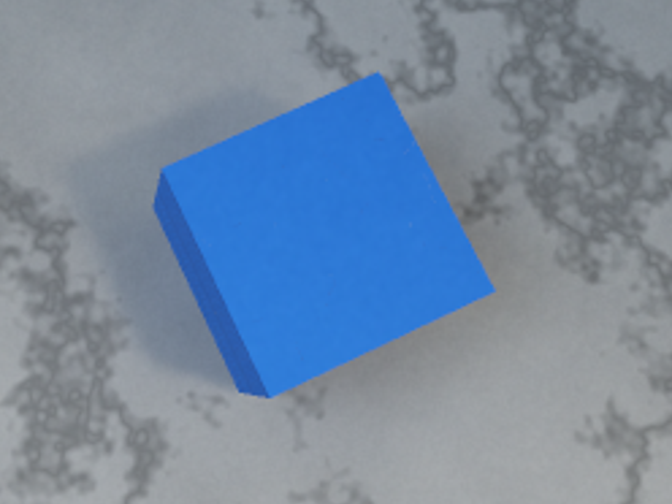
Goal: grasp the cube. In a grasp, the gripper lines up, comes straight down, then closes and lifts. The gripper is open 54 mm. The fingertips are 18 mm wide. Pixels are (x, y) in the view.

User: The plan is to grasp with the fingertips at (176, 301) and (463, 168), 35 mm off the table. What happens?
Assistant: It's held firmly, and lifts cleanly.
